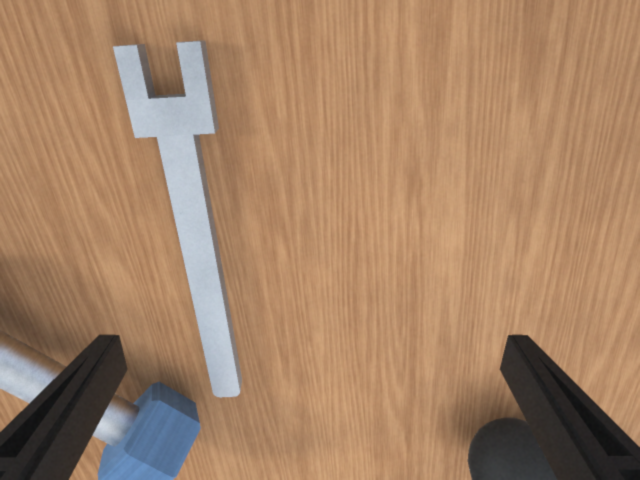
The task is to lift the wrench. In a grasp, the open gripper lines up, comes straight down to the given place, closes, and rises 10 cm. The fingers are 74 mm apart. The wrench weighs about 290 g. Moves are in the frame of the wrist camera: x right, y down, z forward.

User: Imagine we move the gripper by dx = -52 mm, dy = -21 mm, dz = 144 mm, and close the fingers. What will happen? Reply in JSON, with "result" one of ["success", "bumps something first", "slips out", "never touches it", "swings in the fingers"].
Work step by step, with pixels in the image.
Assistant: Open fingertips: [145, 241] and [288, 241]
Their height above the table: 6 mm
Way in: clear.
The fingers overlap it by 4 mm from their tips.
Width at the pads: 16 mm
Once gripped, the pads press on it head-on.
Weight: about 290 g
Center of mass: [197, 234], 4 mm horizontally from the middle of where it's gripped
The pads can hold that.
Answer: {"result": "success"}

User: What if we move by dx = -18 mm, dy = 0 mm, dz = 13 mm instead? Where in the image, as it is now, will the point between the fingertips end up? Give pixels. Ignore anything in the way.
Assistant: [235, 337]

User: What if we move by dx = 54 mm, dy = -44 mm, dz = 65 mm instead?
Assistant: [475, 175]
